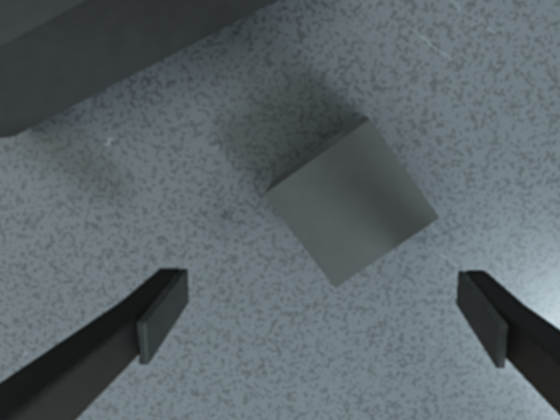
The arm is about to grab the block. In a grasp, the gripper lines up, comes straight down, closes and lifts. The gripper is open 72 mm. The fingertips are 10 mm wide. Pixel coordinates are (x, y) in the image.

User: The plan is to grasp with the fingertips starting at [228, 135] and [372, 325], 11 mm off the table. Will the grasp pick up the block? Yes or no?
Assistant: Yes
